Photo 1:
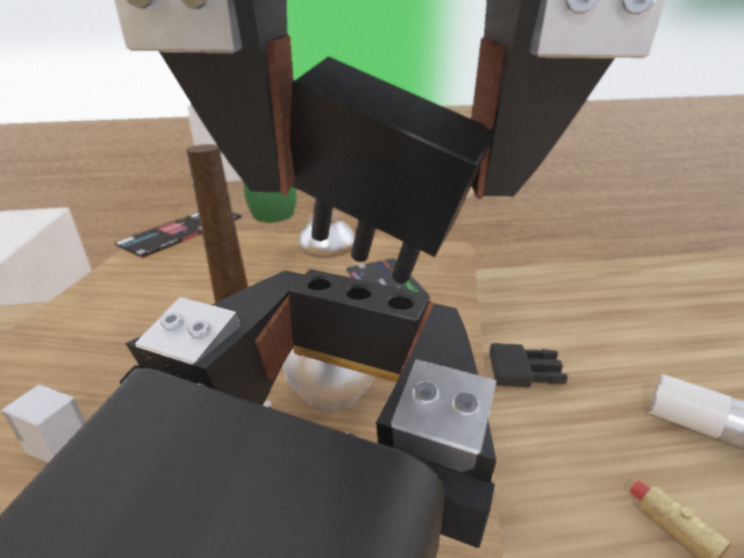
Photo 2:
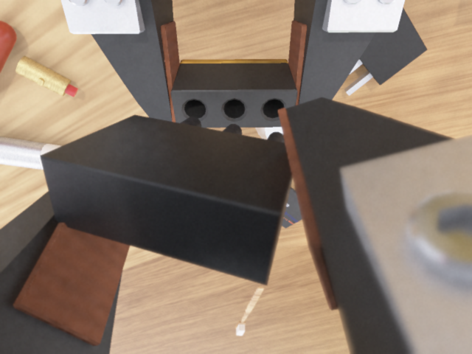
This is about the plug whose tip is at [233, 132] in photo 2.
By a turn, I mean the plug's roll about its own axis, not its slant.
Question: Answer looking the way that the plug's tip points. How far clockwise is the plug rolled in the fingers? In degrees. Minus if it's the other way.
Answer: 25
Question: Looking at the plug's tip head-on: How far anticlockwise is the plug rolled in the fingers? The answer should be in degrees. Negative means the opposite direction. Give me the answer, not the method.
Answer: 25
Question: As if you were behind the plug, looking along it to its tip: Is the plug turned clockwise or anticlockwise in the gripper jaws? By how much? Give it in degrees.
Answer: 25 deg clockwise
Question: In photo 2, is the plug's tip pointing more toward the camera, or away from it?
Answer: away
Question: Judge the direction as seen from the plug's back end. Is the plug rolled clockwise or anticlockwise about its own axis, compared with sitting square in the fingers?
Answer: clockwise
